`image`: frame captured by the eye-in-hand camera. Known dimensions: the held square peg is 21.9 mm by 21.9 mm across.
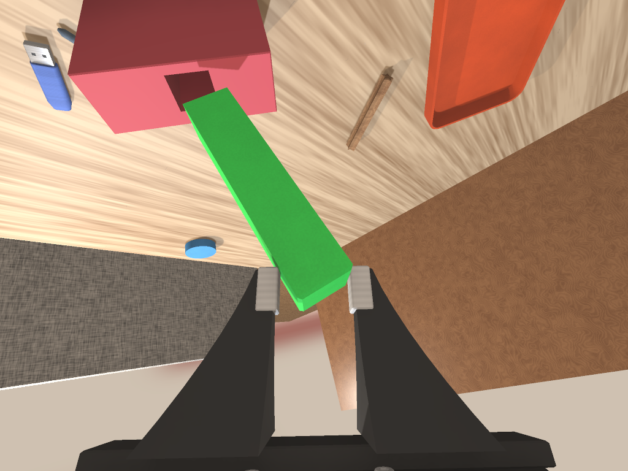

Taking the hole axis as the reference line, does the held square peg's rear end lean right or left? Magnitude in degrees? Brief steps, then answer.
Leading end at (211, 113)
50 mm back along its center line: (256, 183)
If it were straight, that would be at (220, 195)
The difference has a component of 36.6 px right
At about 2.39 px/mm, that's 36.6 / 2.39 = 15.3 mm
Its rear end leans asin(15.3 / 50) = 18° that way, so its leading end points left
=> Right, 18°
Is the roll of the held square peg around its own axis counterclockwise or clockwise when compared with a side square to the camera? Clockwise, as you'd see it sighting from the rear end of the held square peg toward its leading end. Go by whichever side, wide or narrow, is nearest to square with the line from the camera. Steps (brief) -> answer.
Across its leading end, its midline runs from (193, 120) to (229, 106)
Square to the camera, that would run from (194, 123) to (228, 103)
So it's rolled about 10° clockwise
=> Clockwise
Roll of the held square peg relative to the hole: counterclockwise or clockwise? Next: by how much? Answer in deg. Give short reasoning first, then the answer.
Across its leading end, its midline runs from (193, 120) to (229, 106)
Matched to the hole, that would run from (192, 120) to (229, 106)
So it's rolled about 1° counterclockwise
=> Counterclockwise, 1°
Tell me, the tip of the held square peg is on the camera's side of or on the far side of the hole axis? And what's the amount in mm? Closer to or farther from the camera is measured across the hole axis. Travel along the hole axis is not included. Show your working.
Leading end at (211, 113), hole at (193, 92)
Gap along the axis ≈ 25.1 mm
Pushed straight in, it lands at (208, 80)
Its miss has a component of 12.8 px towards the camera
Scale that way ≈ 1.69 px/mm
Offset = 12.8 / 1.69 = 7.6 mm
=> Camera's side, 7.6 mm
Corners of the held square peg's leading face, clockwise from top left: (185, 103), (224, 88), (234, 121), (200, 135)
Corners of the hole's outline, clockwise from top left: (163, 75), (208, 70), (219, 106), (180, 111)
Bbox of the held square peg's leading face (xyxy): [185, 88, 234, 135]
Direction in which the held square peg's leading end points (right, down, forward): [-0.52, -0.77, 0.36]
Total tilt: 18°
